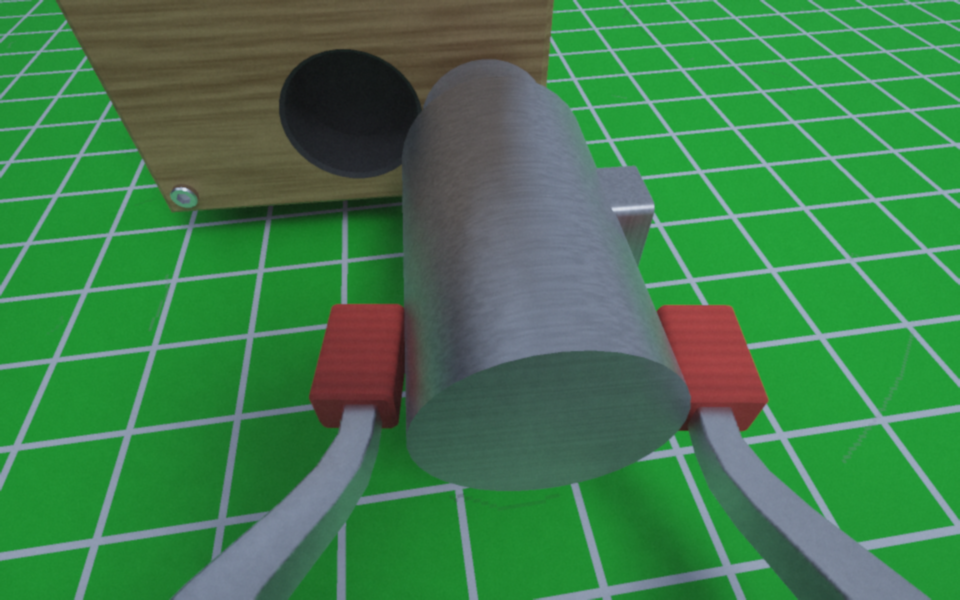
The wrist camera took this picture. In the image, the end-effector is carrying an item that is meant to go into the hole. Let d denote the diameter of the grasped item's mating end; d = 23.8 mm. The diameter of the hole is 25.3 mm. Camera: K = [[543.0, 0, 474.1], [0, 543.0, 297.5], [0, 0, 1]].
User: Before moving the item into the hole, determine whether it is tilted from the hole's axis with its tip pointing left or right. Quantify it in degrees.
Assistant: 0°

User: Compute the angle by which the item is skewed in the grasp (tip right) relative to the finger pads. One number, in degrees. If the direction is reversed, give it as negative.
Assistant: -7

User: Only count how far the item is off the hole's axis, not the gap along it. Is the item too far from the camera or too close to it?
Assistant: Too close to the camera, by 1.1 mm.

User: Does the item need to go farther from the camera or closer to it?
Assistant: Farther from the camera, by 1.1 mm.

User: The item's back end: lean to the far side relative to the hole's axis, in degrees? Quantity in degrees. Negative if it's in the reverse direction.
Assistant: +1
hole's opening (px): (352, 119)
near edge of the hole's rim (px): (343, 54)
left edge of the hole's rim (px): (285, 121)
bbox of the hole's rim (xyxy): [284, 54, 418, 174]
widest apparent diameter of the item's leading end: 118 px
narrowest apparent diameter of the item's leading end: 106 px
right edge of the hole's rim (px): (418, 118)
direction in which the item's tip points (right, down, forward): [-0.10, -0.75, 0.66]
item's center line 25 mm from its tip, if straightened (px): (499, 198)
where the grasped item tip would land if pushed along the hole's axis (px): (482, 112)
